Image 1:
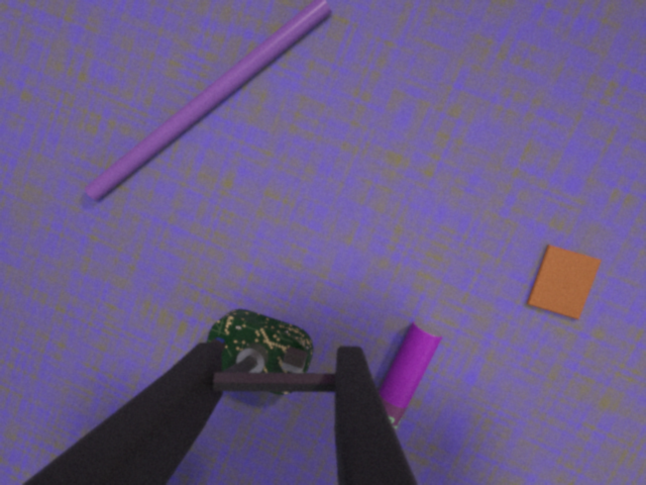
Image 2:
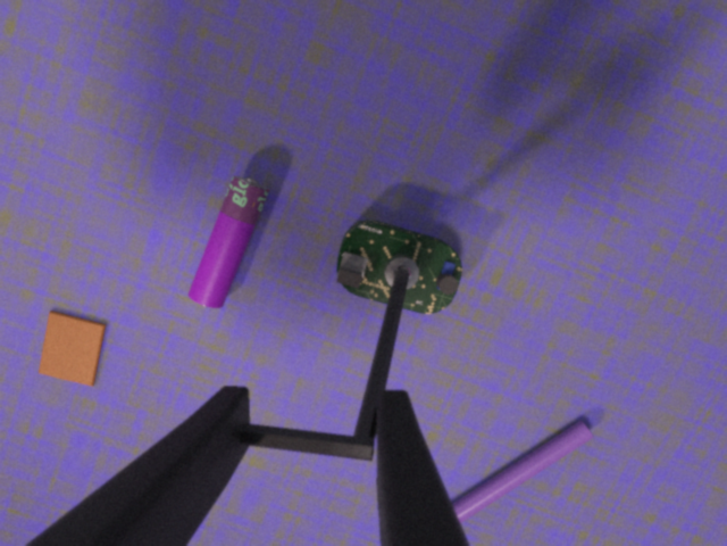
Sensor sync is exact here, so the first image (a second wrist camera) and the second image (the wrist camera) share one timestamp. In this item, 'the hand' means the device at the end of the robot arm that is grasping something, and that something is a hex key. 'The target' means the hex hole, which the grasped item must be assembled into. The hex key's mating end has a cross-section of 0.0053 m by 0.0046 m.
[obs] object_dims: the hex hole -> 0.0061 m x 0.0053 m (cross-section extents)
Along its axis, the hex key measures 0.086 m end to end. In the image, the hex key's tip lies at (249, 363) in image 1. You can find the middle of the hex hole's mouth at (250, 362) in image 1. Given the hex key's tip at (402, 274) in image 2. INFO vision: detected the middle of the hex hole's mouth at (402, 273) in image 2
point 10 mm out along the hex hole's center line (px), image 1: (243, 371)
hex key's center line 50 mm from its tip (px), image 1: (237, 372)
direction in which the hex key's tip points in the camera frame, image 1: [-0.07, 0.19, 0.98]
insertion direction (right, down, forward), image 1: [0.14, -0.12, 0.98]
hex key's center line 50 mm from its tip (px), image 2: (382, 359)
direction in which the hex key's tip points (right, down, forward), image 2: [0.17, -0.48, 0.86]
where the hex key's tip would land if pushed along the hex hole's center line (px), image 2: (402, 273)
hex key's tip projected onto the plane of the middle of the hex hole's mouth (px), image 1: (250, 362)

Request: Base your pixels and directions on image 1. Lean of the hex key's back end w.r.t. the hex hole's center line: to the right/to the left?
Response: right

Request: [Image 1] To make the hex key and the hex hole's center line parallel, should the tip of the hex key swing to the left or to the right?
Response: right

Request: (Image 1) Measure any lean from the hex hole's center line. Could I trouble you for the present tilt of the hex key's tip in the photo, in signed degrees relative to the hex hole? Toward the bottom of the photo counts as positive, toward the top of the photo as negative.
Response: +18°

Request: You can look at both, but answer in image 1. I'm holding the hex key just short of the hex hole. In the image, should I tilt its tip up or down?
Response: Up

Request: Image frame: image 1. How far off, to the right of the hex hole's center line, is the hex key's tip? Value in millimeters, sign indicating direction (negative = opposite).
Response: 0

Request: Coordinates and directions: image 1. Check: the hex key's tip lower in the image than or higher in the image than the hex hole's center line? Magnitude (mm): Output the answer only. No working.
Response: 0 mm

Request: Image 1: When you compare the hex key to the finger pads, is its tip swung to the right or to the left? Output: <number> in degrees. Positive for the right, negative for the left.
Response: -7
